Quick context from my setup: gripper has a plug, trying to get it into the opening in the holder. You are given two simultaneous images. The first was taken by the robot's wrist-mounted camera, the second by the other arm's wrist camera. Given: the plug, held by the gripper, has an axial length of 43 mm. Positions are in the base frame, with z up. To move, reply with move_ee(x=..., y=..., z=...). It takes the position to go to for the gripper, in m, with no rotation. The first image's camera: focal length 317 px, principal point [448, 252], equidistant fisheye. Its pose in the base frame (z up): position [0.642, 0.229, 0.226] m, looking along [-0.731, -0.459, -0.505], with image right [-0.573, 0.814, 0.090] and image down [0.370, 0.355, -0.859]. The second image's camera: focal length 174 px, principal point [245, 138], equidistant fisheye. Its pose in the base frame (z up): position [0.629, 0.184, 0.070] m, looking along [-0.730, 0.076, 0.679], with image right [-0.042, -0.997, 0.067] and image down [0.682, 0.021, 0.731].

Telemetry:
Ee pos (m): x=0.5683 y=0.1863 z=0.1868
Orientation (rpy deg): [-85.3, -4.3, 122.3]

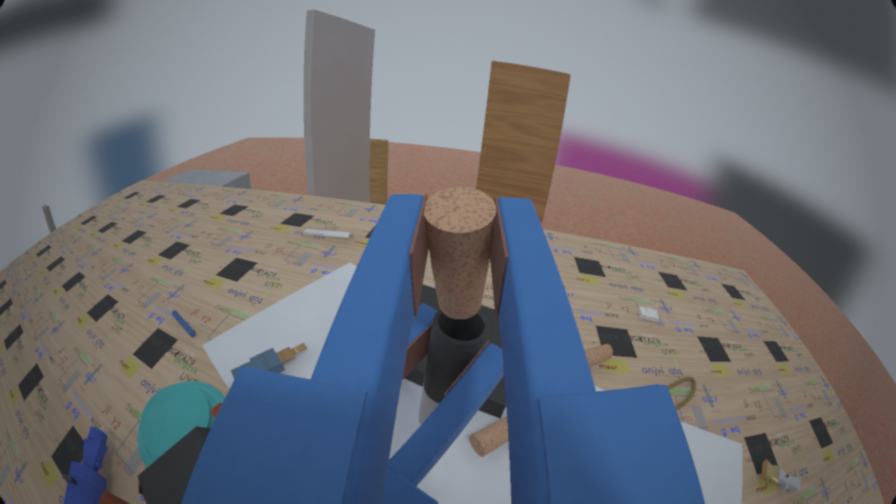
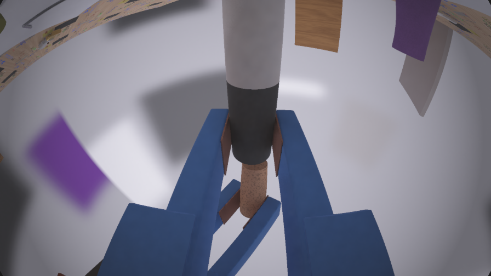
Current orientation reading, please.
[-85.3, -4.3, 122.3]

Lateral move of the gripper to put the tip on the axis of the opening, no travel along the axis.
move_ee(x=0.5676, y=0.1885, z=0.1867)
